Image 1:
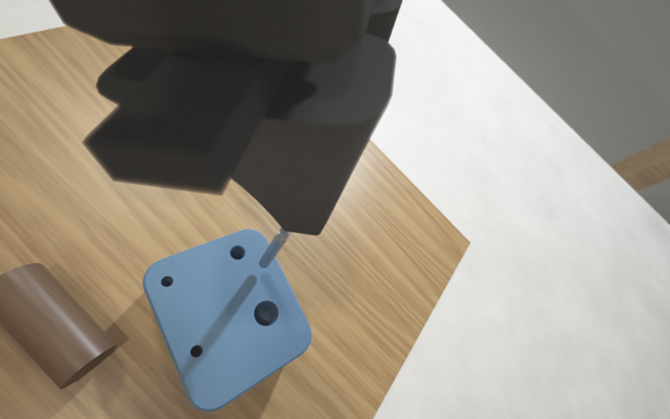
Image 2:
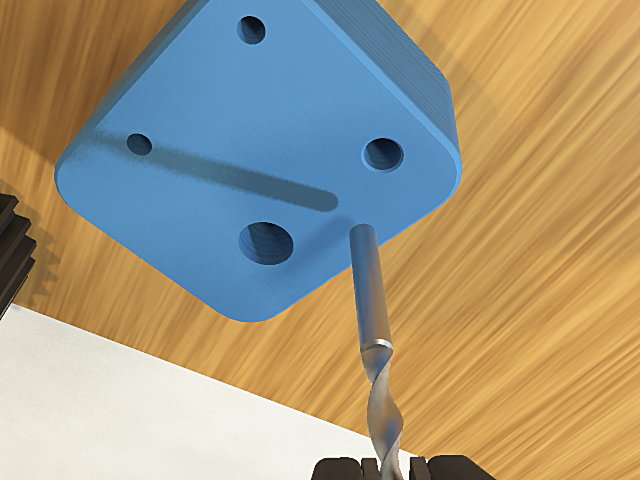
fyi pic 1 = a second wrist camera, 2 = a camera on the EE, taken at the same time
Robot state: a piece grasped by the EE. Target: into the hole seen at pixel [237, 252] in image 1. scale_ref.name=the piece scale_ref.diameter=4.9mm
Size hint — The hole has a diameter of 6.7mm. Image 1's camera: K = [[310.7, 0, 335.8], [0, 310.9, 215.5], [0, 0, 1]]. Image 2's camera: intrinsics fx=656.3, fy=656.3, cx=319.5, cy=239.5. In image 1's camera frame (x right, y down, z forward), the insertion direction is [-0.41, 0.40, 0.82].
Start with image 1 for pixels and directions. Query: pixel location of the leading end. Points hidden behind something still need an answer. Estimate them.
[263, 263]
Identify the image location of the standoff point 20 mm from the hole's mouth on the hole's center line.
[244, 238]
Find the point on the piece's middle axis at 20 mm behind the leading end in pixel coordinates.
[275, 245]
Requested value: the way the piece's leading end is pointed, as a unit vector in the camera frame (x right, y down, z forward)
[-0.43, 0.49, 0.76]
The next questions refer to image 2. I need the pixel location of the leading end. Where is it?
[362, 232]
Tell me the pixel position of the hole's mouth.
[382, 155]
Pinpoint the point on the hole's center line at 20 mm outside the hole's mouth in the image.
[380, 225]
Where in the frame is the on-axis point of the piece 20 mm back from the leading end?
[371, 311]
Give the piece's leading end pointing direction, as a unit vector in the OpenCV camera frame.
[-0.03, -0.63, 0.77]
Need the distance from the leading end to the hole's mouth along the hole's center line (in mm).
6.5
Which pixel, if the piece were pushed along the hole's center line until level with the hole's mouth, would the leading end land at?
[363, 211]
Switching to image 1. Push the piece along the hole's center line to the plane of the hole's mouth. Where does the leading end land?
[260, 267]
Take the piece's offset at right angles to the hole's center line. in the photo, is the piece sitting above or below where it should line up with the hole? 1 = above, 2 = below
2
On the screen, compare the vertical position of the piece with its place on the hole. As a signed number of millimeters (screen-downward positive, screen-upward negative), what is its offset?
+5.6 mm
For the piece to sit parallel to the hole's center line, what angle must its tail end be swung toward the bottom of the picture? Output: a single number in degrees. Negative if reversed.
+6.3
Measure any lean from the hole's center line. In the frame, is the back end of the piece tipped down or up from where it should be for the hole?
up
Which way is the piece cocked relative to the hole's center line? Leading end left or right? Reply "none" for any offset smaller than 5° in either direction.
none
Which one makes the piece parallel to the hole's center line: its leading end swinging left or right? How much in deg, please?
1.3° right
